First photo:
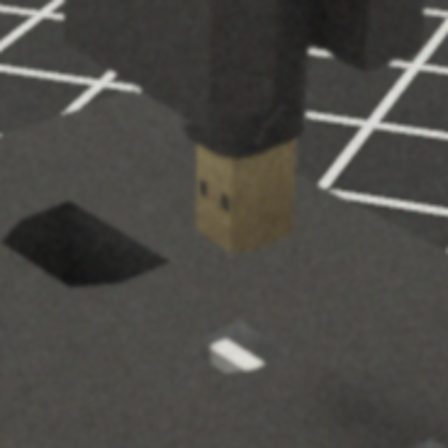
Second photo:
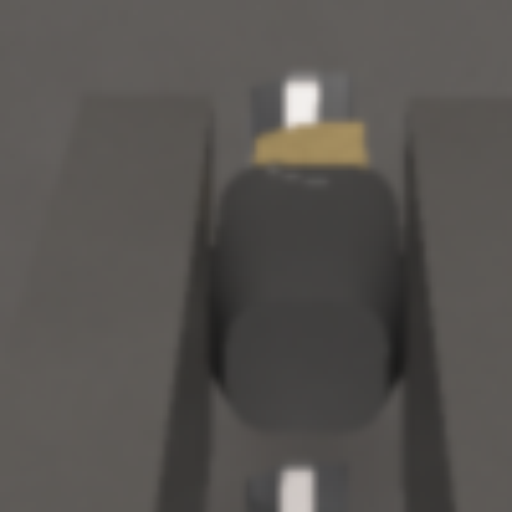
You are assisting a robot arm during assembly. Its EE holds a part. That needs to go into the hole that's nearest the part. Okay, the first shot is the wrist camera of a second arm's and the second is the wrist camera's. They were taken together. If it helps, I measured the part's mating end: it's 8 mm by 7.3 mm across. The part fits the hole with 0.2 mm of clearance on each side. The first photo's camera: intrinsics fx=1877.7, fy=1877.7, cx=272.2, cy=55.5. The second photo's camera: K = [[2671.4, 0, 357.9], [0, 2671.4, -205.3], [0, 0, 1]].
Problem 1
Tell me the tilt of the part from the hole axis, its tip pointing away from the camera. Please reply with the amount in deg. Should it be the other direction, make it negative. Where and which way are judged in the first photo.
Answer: 3

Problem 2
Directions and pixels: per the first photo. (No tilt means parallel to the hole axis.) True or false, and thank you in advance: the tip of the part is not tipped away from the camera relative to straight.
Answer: False

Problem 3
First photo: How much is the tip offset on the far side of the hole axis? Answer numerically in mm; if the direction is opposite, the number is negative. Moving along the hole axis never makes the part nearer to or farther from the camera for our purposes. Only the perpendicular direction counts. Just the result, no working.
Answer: 0.1

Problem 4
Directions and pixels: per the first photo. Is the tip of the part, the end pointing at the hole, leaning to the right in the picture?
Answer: No

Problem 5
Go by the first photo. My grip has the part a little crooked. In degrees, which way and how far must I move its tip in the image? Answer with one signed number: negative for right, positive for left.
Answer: -3°
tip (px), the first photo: (240, 231)
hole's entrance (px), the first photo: (236, 348)
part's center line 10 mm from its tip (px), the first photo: (242, 147)
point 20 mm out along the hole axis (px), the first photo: (231, 182)
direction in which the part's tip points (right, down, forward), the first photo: [-0.03, 0.89, 0.46]
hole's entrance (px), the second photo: (301, 128)
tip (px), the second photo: (309, 178)
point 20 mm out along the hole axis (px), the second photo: (298, 192)
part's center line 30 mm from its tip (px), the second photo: (307, 338)
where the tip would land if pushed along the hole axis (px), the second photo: (310, 133)
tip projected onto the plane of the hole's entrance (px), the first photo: (243, 347)

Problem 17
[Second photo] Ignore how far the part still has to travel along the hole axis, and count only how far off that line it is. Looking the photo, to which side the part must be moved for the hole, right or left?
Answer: Left

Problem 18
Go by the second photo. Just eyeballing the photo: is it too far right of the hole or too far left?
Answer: It's too far right.
